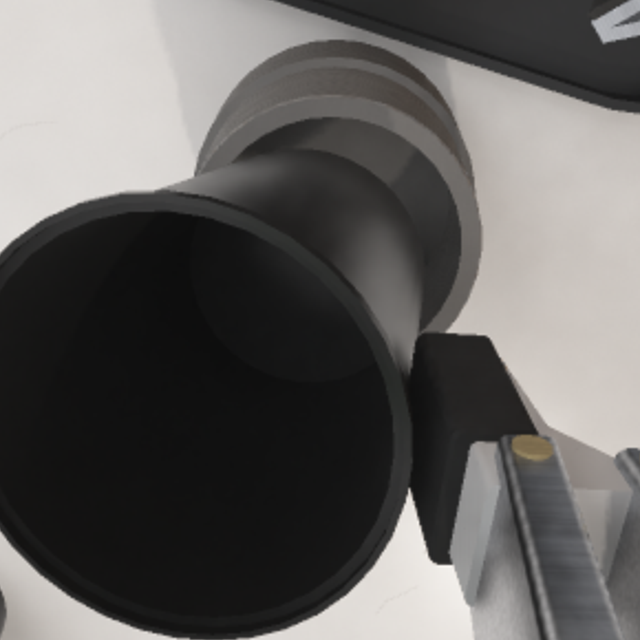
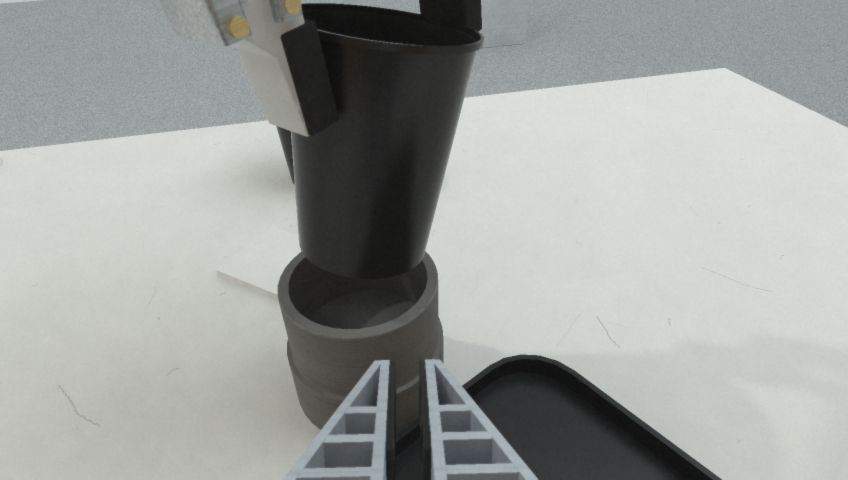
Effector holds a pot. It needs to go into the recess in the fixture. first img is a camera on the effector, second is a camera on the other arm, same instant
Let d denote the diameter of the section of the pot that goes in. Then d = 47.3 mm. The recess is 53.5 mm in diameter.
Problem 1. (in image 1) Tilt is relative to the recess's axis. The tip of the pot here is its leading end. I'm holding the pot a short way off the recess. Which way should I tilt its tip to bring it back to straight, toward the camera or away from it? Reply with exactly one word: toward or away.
toward
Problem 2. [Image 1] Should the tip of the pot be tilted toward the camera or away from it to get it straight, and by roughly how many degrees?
Toward the camera, 3°
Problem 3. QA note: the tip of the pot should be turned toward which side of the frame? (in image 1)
Left
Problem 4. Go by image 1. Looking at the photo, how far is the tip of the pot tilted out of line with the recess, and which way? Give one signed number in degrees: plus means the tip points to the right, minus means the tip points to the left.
11°
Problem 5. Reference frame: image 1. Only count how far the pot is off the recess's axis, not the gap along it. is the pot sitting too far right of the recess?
no
